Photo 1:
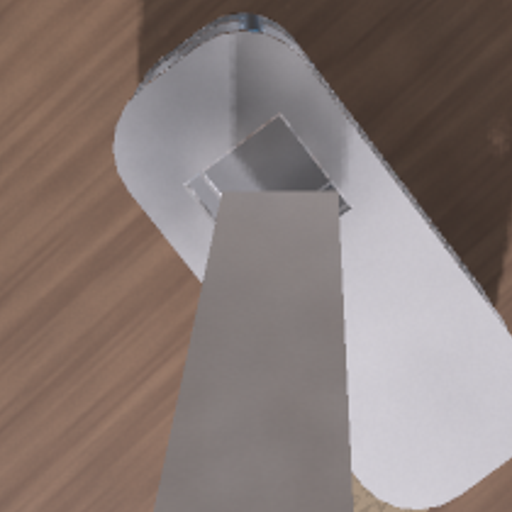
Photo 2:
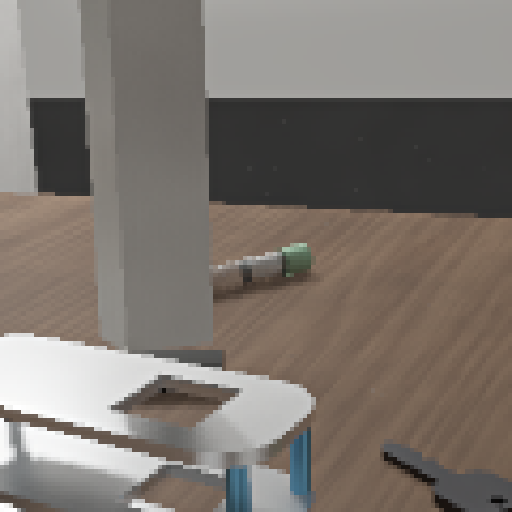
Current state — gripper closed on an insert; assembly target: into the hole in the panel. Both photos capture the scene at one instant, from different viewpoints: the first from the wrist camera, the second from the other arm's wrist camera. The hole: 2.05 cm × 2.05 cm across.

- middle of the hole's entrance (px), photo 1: [268, 196]
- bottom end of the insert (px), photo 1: [280, 245]
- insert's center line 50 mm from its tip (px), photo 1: [268, 406]
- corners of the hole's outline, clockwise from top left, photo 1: [186, 185], [279, 115], [348, 206], [256, 275]
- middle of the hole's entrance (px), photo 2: [175, 399]
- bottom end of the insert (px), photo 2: [155, 339]
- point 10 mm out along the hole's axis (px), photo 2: [173, 356]
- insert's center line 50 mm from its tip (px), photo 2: [144, 97]
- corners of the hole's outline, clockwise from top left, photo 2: [109, 408], [161, 375], [240, 390], [190, 427]
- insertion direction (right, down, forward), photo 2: [0.09, 0.90, 0.42]
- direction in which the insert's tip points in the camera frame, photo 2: [0.07, 0.96, 0.28]
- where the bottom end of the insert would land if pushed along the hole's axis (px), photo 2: [159, 392]
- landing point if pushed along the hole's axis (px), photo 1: [278, 226]

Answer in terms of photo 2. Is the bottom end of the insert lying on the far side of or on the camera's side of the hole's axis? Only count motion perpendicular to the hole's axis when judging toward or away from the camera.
far side

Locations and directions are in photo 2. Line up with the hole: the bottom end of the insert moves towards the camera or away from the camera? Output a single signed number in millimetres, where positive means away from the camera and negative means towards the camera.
-4.7

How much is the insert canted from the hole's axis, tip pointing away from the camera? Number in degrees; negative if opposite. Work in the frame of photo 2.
-9

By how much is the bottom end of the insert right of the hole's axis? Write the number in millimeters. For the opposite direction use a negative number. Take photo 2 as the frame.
-3.5

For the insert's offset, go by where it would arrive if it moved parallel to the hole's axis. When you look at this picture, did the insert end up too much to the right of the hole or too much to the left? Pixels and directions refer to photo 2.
left
